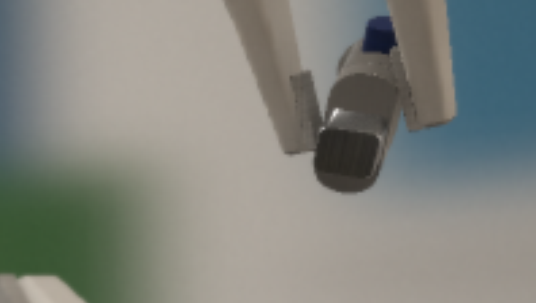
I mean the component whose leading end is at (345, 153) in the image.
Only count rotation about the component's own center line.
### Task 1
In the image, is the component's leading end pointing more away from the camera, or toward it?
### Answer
Toward
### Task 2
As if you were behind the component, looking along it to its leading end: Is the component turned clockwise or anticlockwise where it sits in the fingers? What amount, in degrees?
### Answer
Anticlockwise, 26°
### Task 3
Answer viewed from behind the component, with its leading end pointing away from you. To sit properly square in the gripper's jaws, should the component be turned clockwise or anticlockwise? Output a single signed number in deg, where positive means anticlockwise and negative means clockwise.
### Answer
-26
